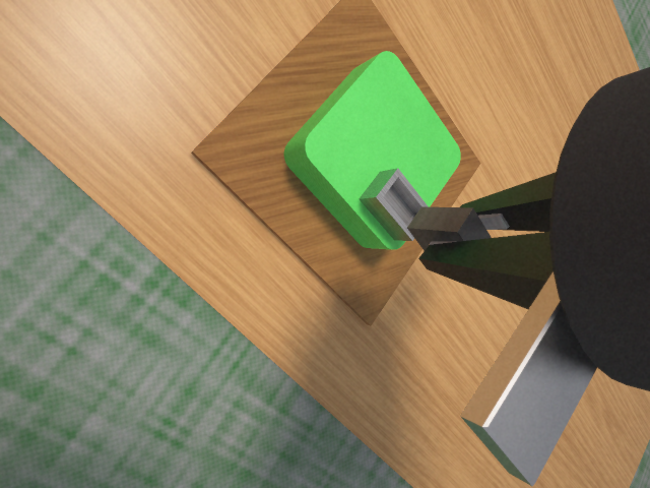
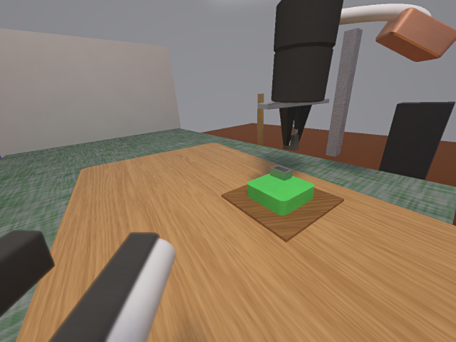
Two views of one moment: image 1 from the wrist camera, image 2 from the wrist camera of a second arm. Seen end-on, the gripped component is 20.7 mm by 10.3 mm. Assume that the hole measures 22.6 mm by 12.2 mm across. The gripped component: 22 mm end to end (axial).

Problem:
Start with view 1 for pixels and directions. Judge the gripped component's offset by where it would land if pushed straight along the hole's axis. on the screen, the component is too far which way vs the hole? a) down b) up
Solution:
a
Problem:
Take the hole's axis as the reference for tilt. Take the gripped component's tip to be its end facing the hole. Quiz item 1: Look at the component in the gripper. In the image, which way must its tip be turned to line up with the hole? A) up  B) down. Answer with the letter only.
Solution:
B
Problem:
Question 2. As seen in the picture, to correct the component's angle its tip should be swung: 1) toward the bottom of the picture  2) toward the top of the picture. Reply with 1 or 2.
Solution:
1
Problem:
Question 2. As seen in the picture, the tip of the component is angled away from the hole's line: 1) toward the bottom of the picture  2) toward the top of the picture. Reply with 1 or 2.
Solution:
2
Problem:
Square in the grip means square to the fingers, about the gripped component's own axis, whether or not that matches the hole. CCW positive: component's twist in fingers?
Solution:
+5°
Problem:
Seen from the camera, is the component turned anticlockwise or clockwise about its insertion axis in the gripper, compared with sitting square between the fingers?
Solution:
Anticlockwise
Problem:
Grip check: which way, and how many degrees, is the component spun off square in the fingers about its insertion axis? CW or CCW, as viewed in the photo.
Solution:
CCW 5°
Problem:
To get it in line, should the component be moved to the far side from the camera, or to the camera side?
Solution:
To the far side from the camera, 13 mm.
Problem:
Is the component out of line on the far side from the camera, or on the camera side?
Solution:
On the camera side, 13 mm.
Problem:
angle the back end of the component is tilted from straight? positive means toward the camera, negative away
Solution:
-4°
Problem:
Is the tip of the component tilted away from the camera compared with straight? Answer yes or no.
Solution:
no
